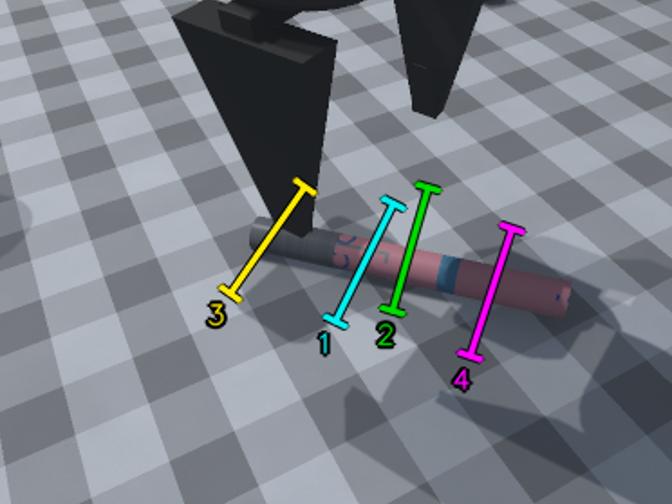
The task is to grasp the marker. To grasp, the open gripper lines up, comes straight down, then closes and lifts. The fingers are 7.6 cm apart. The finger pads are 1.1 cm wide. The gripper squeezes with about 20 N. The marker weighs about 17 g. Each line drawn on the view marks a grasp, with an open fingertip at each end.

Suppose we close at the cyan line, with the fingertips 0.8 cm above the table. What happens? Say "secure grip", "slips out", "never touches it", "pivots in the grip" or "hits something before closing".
secure grip
